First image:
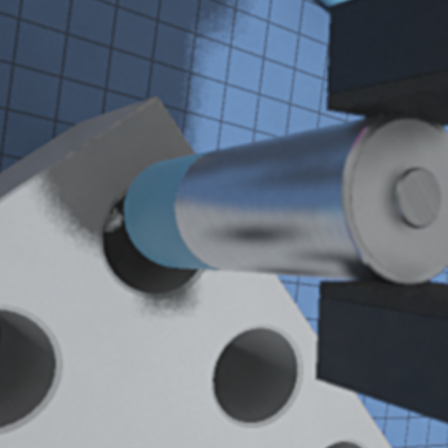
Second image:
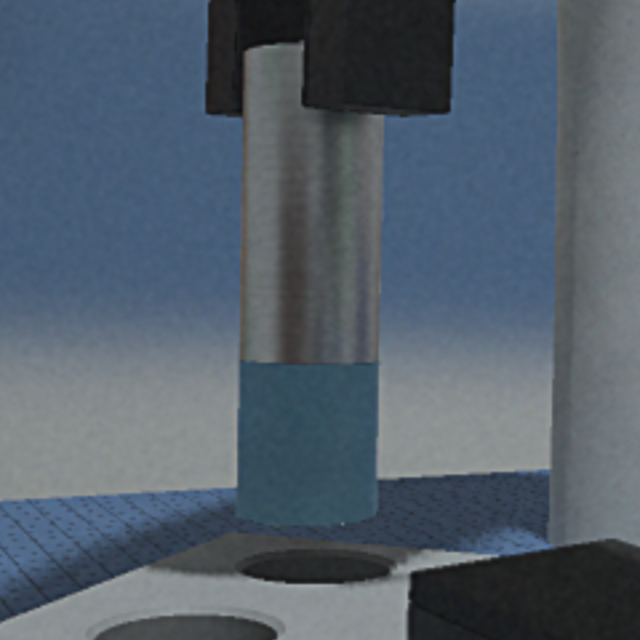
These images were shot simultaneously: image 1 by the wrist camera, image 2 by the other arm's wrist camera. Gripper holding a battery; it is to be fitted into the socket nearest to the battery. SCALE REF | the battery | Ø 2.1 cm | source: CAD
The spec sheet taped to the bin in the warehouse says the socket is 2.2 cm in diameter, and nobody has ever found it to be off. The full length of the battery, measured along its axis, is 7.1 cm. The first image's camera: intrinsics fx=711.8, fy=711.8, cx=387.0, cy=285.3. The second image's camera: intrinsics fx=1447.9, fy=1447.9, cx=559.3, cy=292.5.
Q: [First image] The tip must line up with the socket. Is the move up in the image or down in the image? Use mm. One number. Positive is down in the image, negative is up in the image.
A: 5
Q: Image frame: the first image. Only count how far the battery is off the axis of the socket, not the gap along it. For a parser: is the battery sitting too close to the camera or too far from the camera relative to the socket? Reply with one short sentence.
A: It is too far from the camera.
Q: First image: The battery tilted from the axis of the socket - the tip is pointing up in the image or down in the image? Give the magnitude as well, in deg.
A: down, 1°
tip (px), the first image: [176, 213]
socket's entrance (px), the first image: [158, 240]
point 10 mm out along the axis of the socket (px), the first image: [179, 241]
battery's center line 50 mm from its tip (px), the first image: [320, 204]
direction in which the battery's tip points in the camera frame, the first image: [-0.64, -0.05, 0.77]
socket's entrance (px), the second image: [316, 565]
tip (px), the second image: [306, 515]
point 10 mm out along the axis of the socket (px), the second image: [318, 498]
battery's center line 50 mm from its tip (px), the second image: [312, 186]
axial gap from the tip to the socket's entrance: 6 mm
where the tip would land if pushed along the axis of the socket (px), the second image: [305, 557]
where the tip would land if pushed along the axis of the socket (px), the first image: [163, 214]
